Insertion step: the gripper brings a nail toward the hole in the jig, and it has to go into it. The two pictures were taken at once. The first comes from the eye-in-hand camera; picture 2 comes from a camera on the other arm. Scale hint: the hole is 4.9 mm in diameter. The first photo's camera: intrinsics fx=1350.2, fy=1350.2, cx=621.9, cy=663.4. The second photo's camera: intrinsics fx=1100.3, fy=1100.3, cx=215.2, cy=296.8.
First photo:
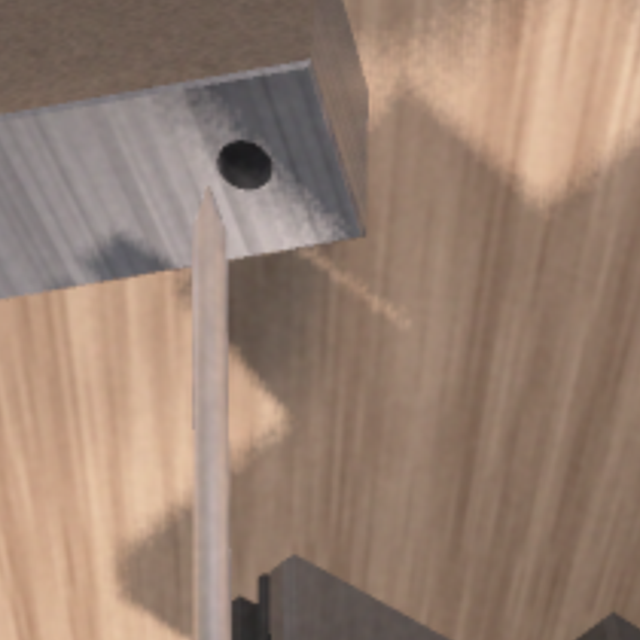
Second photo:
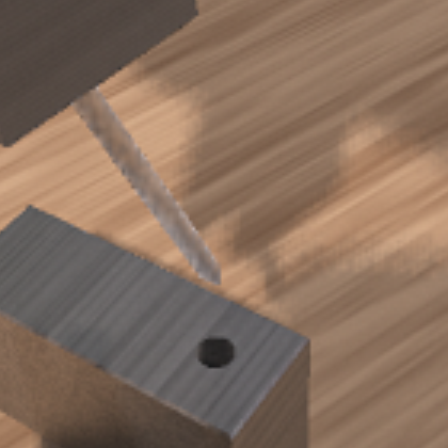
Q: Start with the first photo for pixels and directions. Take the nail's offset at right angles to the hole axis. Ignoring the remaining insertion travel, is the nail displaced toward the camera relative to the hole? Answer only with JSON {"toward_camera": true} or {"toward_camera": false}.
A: {"toward_camera": true}

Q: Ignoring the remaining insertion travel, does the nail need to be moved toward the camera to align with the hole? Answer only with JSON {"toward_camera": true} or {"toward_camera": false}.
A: {"toward_camera": false}

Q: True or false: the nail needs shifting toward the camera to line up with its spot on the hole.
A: False

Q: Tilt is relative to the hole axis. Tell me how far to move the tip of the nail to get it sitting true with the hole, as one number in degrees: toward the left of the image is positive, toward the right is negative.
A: -6°

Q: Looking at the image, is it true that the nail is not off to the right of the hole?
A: Yes

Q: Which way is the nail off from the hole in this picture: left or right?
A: left

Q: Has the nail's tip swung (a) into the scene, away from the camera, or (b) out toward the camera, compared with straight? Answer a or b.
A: b

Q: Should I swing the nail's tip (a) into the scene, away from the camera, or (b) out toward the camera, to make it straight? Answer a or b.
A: a

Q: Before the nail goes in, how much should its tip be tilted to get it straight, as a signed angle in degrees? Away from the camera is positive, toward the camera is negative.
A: +20°
